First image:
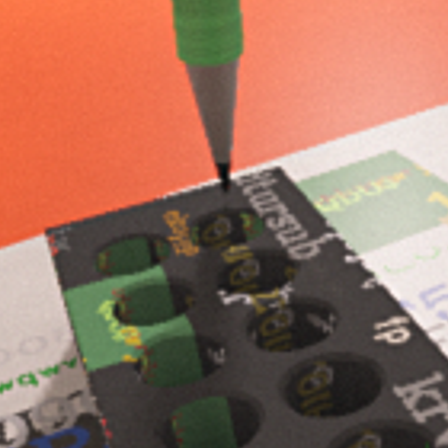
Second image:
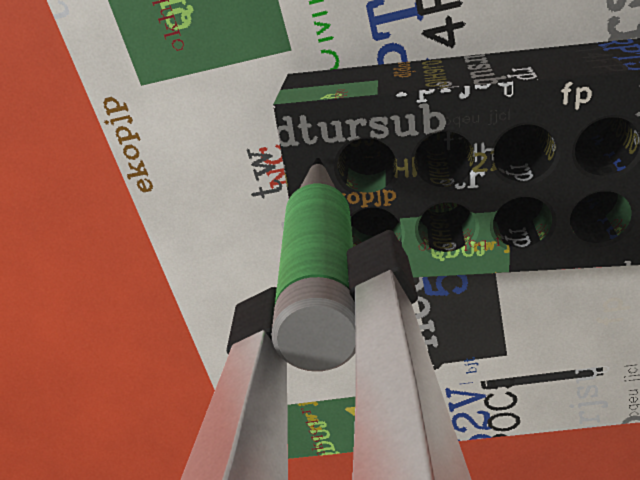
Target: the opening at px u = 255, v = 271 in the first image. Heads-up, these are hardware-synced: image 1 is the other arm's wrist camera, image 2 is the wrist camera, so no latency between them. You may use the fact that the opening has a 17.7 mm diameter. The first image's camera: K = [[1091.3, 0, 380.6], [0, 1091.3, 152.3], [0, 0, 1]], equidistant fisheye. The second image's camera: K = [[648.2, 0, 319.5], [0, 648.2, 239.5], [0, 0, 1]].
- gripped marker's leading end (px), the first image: (226, 192)
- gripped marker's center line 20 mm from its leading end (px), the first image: (217, 118)
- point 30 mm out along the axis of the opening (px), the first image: (232, 142)
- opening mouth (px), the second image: (444, 161)
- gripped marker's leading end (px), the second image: (317, 160)
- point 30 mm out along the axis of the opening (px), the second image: (453, 208)
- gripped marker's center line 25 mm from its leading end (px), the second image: (317, 194)
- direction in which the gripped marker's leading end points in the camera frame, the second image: [0.00, -0.46, 0.89]
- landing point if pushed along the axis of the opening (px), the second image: (318, 157)
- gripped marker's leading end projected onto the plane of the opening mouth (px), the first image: (227, 199)
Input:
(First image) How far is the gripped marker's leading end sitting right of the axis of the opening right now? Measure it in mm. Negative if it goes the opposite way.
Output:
-3.3
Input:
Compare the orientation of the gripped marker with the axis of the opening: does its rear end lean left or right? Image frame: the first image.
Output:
right
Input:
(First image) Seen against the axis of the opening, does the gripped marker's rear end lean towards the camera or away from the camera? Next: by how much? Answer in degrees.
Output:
5° towards
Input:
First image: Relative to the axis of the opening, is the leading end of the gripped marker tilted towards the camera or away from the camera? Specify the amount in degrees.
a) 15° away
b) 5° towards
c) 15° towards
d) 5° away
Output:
d
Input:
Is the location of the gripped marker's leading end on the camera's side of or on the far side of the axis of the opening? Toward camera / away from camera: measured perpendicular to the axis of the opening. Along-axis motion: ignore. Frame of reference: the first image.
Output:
far side
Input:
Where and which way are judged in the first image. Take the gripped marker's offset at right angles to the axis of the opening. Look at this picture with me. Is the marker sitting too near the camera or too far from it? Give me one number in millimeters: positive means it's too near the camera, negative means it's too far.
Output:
-37.0 mm
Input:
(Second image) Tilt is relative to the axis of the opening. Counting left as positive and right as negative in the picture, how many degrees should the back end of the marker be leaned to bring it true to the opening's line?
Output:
5°
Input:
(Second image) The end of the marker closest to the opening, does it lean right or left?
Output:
It leans left.
